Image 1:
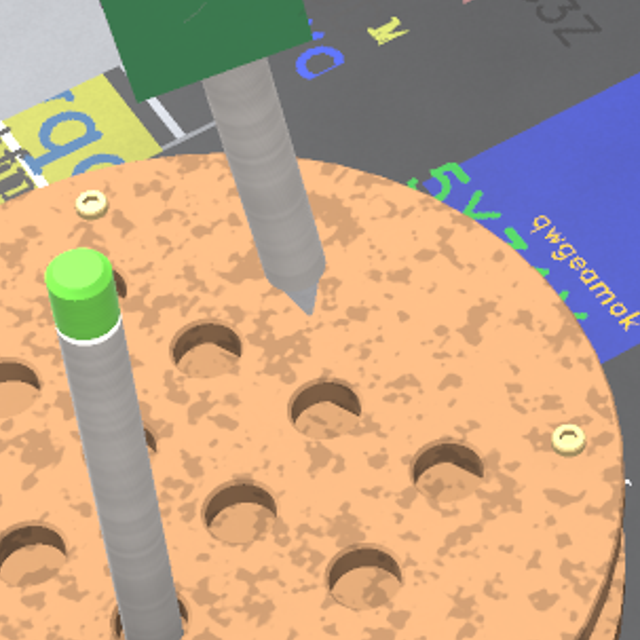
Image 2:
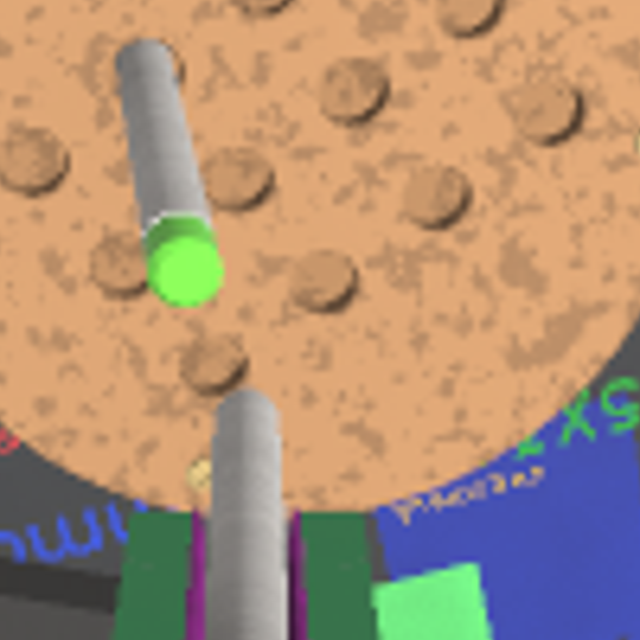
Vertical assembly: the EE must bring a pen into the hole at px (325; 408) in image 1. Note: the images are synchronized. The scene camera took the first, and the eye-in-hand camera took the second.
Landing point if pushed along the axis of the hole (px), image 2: (216, 264)

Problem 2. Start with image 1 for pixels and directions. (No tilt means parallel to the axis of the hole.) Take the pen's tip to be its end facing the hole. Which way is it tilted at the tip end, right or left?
right

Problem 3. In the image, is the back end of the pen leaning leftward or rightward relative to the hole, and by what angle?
Leftward, 5°
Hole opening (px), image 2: (323, 285)

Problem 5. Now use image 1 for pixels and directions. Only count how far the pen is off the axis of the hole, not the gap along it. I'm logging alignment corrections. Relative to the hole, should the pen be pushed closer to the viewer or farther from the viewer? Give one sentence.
It should be pushed farther from the viewer.
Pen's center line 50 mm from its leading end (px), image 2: (246, 543)
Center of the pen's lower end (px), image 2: (246, 388)
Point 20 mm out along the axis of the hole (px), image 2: (343, 340)

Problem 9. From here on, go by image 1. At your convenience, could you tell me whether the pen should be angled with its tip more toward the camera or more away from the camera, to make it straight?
Toward
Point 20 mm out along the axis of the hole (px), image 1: (315, 322)
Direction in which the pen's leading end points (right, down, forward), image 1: [0.09, 0.53, 0.84]
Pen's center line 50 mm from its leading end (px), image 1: (243, 98)
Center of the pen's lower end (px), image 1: (309, 313)
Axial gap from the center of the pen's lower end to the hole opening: 42.6 mm
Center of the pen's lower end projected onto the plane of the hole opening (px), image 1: (333, 501)

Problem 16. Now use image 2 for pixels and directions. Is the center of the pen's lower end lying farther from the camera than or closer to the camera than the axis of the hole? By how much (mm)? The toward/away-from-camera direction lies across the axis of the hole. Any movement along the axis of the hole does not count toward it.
Closer, 8.1 mm

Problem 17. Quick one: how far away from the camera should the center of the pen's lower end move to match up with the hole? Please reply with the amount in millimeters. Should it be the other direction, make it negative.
+8.1

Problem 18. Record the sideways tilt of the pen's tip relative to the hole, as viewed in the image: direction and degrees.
Right, 4°

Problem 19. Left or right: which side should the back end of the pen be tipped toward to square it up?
Right
